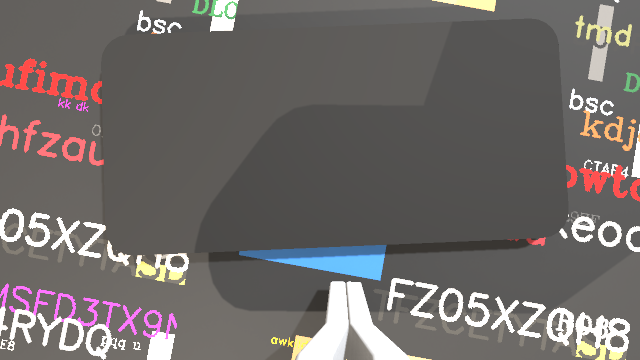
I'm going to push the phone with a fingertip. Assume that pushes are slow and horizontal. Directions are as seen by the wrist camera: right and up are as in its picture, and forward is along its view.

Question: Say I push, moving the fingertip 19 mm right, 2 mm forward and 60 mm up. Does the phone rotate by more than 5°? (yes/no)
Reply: yes
